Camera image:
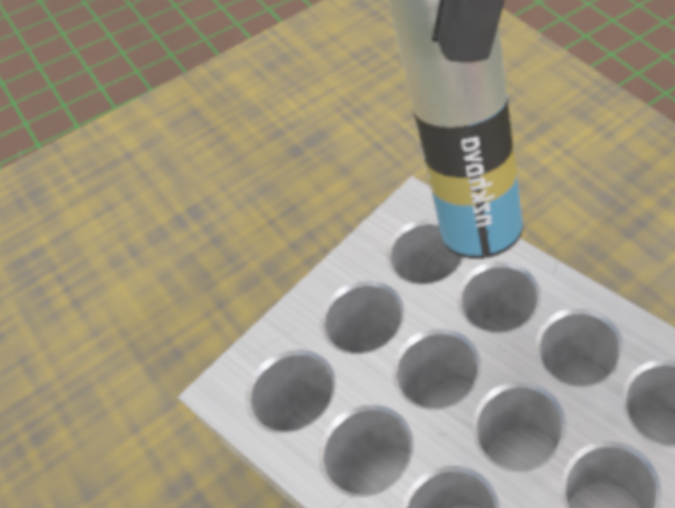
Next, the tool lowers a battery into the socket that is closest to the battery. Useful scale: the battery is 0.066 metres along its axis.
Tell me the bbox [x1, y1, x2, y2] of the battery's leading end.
[441, 204, 523, 260]

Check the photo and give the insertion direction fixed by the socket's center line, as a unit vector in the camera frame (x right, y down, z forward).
[0.04, 0.58, 0.81]

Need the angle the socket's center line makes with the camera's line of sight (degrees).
32

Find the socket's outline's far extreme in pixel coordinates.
(495, 265)

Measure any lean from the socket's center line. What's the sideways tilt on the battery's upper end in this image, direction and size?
Left, 2°

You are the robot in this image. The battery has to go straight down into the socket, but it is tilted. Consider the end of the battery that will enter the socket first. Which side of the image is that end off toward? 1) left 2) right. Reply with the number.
2

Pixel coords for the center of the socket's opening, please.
(499, 296)

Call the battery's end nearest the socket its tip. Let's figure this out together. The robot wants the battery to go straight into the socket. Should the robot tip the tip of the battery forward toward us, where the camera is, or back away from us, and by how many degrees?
Back away from us, 10 degrees.

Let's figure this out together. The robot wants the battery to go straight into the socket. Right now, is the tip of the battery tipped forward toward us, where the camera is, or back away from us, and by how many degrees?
Forward toward us, 10 degrees.

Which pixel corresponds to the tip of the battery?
(482, 231)

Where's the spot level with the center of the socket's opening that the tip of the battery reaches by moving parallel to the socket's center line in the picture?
(491, 303)

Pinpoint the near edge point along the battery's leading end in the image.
(485, 260)

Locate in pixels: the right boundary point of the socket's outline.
(536, 291)

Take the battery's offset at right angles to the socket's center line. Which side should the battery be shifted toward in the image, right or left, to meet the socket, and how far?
Right, 2.1 mm

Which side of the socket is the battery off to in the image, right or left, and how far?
Left, 2.1 mm

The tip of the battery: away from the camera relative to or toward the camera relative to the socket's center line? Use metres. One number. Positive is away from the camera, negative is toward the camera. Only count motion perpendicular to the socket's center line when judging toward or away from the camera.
-0.0018

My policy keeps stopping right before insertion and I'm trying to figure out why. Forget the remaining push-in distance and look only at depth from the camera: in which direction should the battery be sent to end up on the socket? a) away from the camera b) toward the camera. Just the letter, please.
a

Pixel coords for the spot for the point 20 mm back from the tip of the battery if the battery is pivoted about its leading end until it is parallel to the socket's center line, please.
(474, 171)

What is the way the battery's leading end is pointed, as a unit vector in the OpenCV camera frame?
[0.09, 0.71, 0.69]
